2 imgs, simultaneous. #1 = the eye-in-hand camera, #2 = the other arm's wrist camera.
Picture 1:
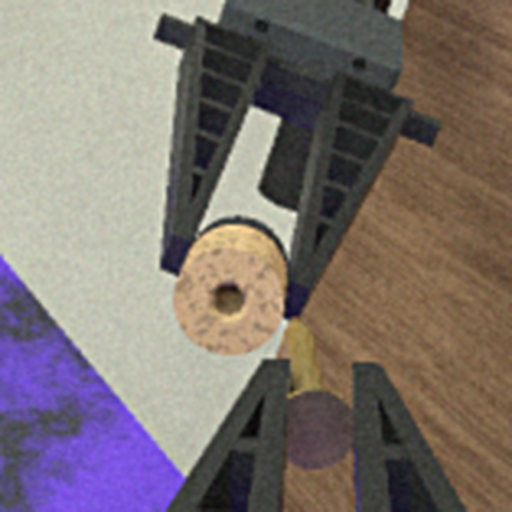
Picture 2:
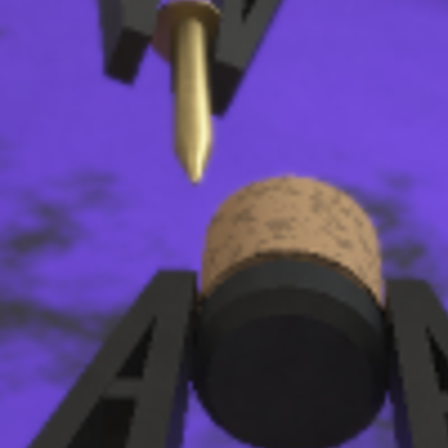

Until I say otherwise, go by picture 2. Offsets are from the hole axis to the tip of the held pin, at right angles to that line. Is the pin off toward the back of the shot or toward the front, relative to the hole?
Toward the front
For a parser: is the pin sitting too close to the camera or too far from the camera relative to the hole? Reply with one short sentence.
It is too close to the camera.
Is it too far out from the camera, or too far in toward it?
Too far in toward the camera, 4 mm.
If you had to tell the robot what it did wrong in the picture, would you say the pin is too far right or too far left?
I'd say it's too far left.
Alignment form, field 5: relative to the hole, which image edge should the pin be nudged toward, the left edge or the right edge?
Right edge
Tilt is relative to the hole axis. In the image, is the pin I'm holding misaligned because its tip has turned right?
Yes
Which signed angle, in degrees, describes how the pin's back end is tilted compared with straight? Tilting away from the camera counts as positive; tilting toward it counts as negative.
-1.9°
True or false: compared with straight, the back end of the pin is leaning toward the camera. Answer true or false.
true
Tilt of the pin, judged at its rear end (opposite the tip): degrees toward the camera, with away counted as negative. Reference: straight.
1.9°
